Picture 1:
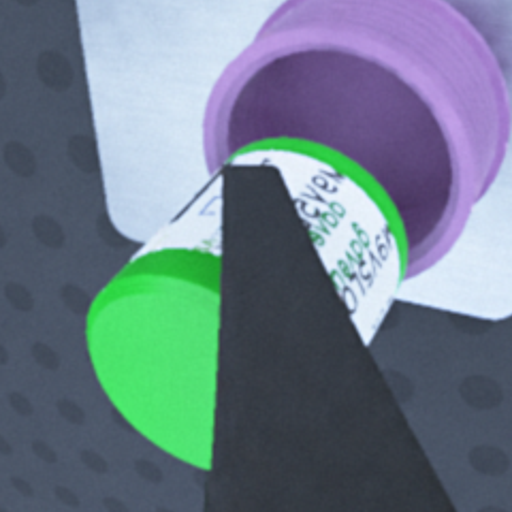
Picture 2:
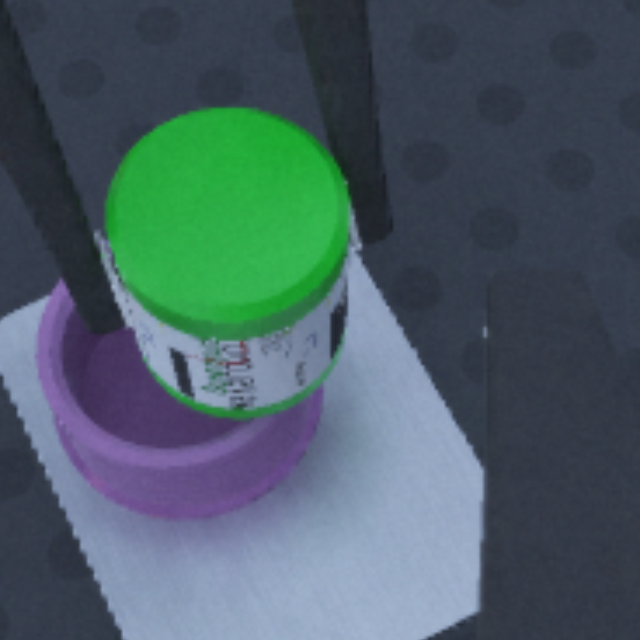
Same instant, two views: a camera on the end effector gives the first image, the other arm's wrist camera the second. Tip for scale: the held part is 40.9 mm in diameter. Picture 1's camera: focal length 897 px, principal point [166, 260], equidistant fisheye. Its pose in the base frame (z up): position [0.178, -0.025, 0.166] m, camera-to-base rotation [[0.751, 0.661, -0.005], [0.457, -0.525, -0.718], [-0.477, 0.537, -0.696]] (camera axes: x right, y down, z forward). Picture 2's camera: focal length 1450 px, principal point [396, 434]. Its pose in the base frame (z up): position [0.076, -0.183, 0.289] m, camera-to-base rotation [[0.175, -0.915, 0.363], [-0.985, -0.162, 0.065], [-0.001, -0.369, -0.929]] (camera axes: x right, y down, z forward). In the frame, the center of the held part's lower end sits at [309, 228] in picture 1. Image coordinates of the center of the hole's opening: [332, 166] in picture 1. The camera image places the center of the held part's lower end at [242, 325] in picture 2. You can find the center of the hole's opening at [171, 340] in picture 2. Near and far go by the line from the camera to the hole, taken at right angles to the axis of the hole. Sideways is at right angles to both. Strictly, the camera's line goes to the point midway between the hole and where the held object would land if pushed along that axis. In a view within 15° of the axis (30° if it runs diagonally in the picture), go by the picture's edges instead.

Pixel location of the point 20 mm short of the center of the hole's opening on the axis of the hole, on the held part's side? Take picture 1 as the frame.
[291, 221]
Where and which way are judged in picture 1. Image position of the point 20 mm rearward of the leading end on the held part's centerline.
[265, 288]
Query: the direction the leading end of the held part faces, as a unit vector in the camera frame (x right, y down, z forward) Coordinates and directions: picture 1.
[0.51, -0.56, 0.66]
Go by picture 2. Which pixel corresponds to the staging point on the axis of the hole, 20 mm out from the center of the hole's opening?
[155, 293]
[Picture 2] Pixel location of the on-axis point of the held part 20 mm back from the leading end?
[237, 280]
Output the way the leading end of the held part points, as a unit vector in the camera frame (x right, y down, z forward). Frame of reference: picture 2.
[-0.05, 0.35, 0.93]
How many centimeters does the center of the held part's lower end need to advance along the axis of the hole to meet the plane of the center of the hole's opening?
0.1 cm
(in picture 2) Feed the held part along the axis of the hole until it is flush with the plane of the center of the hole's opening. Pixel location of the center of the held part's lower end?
[243, 328]
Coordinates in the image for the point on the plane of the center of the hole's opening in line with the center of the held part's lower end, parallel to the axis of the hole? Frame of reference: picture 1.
[311, 225]
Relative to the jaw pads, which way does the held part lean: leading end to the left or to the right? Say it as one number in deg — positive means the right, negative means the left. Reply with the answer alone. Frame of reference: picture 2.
-3
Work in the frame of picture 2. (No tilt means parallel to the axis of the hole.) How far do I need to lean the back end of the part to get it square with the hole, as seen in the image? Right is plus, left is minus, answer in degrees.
-2°
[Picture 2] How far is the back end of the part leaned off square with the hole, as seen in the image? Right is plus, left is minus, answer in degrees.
2°
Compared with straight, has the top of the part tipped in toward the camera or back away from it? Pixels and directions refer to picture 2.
It has tipped 2 degrees in toward the camera.
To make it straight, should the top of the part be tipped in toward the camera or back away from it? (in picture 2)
It should be tipped 2 degrees back away from the camera.
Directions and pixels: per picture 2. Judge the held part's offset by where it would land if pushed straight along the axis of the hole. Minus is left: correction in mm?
-14 mm
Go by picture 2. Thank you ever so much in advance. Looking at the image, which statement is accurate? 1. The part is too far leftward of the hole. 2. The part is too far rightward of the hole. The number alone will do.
2
